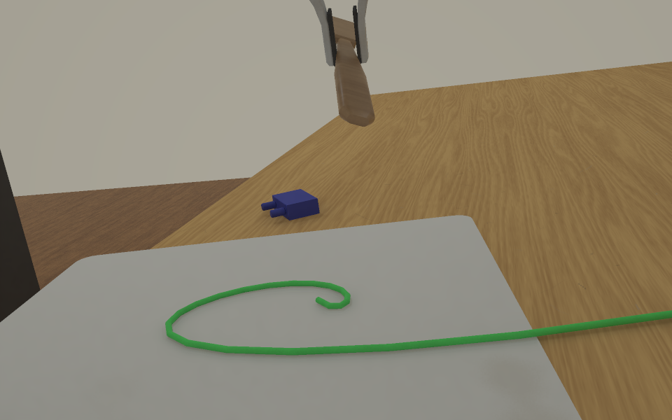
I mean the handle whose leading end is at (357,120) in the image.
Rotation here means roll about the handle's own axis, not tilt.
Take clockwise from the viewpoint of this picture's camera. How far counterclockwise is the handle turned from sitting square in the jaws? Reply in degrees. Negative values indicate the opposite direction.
-25
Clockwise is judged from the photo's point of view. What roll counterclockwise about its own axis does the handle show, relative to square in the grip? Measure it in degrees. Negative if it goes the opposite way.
-25
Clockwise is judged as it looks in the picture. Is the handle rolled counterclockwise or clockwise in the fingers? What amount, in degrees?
clockwise, 25°
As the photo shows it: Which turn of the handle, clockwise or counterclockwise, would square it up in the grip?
counterclockwise
